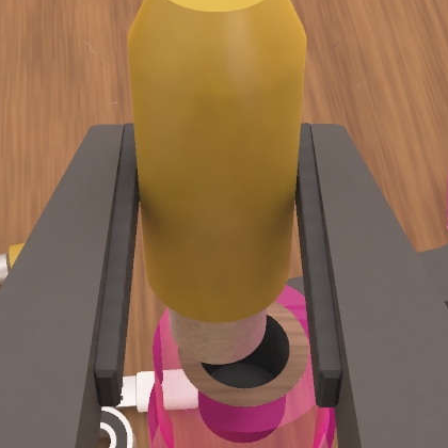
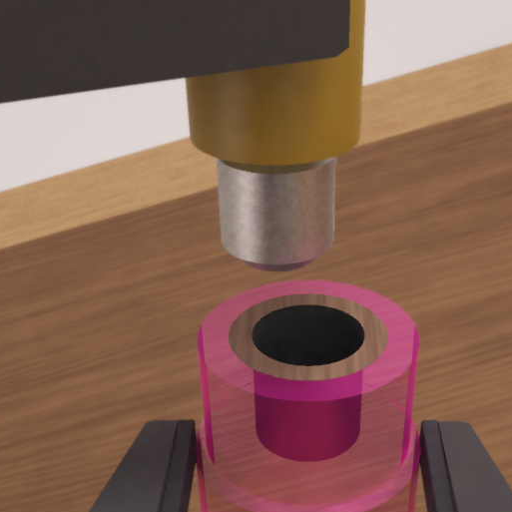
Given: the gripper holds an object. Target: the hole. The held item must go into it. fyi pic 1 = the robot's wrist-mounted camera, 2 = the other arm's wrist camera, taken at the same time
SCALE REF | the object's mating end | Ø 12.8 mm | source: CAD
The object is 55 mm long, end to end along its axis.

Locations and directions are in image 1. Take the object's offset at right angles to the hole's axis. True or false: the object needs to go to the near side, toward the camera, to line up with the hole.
False

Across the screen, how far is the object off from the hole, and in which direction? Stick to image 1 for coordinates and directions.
3.5 mm to the left
